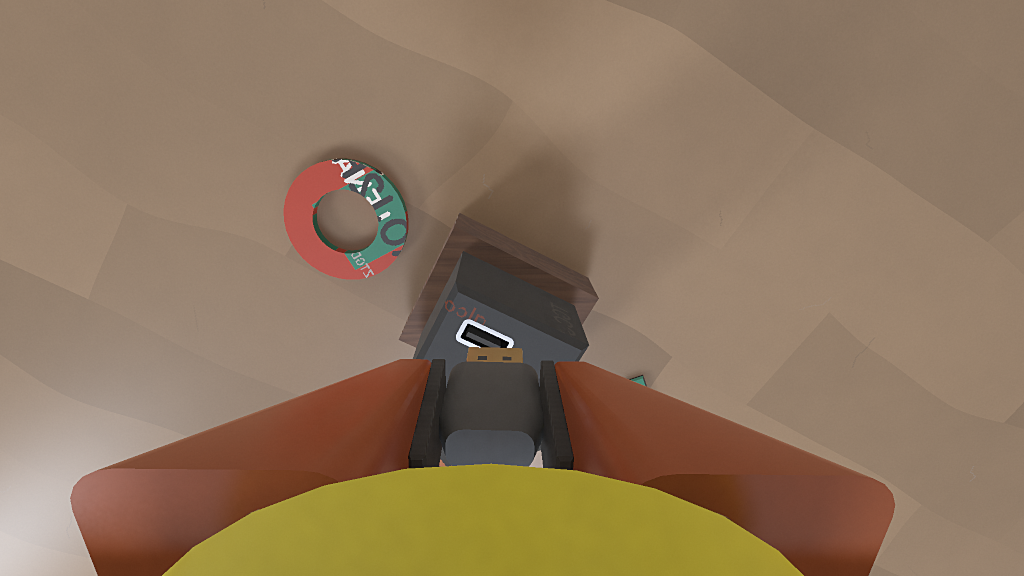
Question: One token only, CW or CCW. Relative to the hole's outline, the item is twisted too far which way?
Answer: CCW
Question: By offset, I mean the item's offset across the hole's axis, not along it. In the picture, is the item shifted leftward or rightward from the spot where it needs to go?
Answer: It's shifted rightward.
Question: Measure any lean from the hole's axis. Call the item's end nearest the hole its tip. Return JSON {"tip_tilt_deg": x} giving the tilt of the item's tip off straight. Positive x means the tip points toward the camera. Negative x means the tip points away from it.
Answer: {"tip_tilt_deg": -2.9}
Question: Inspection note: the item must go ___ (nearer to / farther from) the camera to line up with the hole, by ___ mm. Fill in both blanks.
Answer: Farther from, 4.8 mm
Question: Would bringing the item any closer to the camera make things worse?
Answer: Yes
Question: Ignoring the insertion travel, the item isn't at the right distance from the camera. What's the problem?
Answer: It's too close to the camera.
